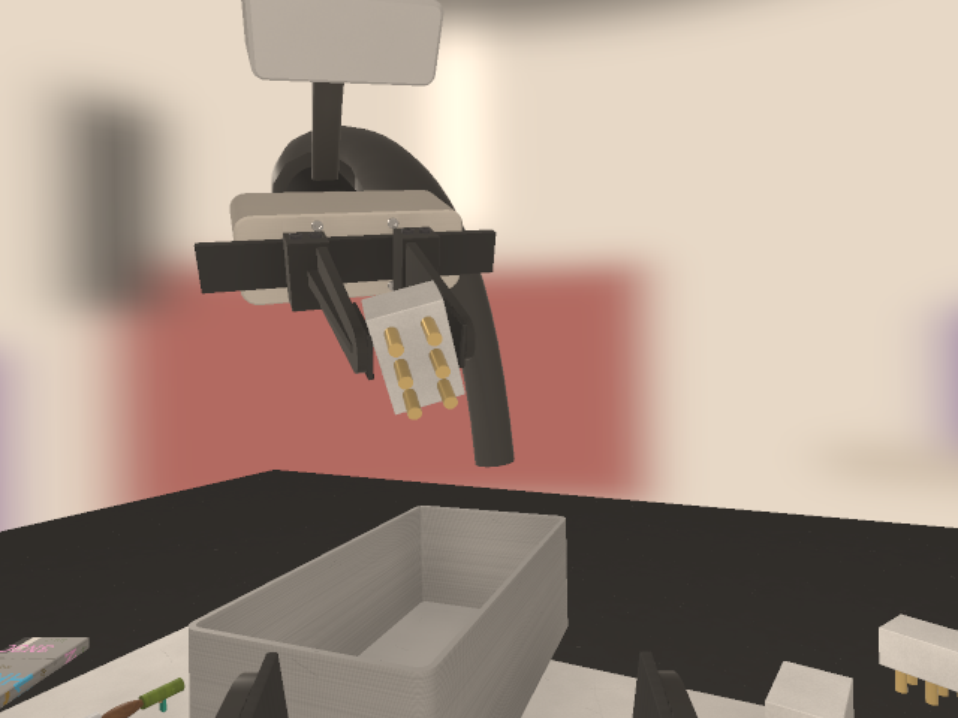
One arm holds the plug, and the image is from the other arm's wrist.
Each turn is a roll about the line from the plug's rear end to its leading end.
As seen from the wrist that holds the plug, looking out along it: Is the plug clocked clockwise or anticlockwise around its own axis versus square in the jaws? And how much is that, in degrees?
Clockwise, 14.5 deg
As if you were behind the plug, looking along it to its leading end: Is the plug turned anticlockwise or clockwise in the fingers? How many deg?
Clockwise, 14.5 deg
